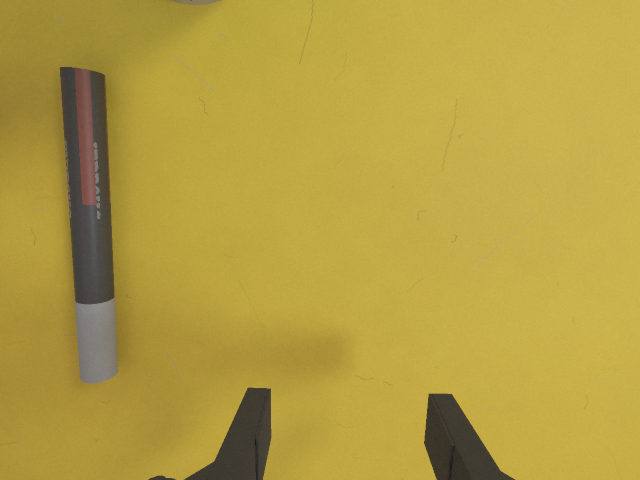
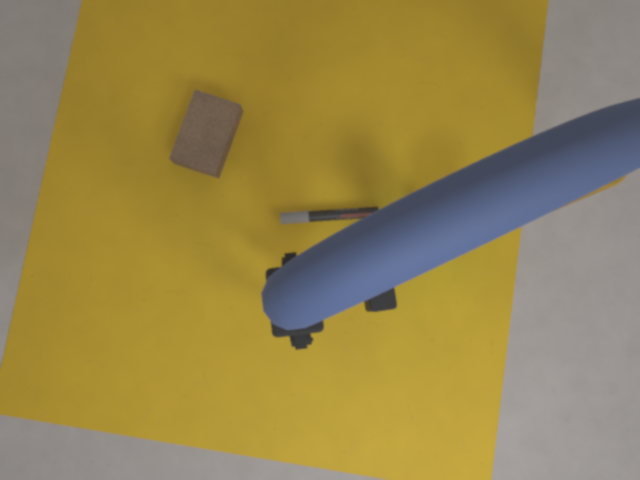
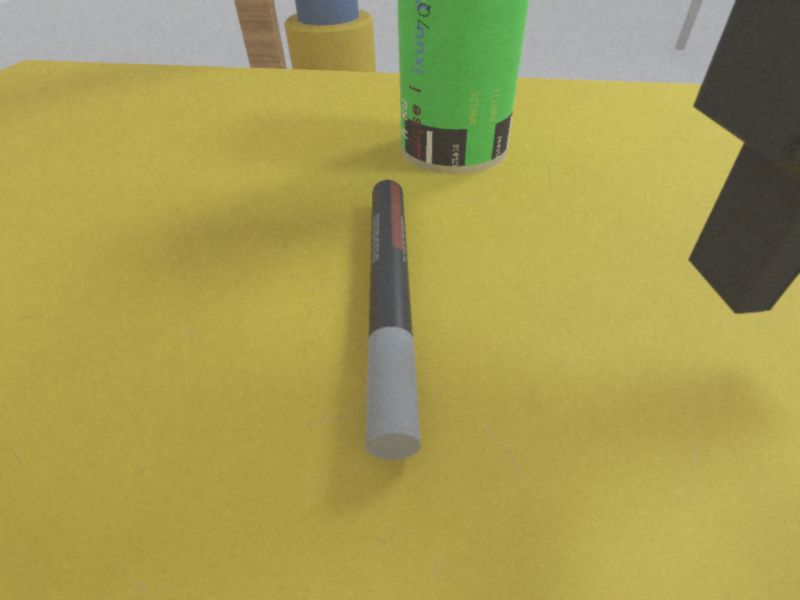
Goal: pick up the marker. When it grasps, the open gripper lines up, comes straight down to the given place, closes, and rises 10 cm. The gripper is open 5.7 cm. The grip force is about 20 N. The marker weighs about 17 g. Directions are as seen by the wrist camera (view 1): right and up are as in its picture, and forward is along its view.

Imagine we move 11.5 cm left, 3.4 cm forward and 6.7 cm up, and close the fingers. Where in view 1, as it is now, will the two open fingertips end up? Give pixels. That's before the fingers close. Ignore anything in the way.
[34, 233] and [156, 236]

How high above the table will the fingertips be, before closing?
0.6 cm

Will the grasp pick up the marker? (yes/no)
yes
